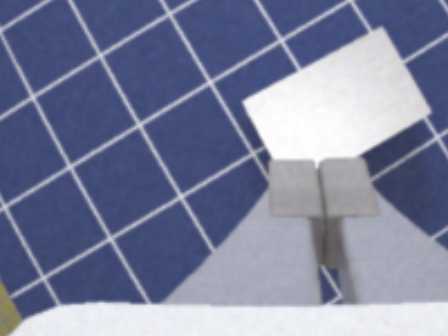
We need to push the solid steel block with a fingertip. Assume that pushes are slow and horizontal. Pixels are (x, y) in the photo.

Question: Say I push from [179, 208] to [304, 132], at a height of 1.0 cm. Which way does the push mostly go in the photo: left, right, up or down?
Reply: right

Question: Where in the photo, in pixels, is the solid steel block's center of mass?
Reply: [335, 111]

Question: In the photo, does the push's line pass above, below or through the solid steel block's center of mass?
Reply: Through it

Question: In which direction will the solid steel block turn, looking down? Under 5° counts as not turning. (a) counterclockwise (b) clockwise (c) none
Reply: c
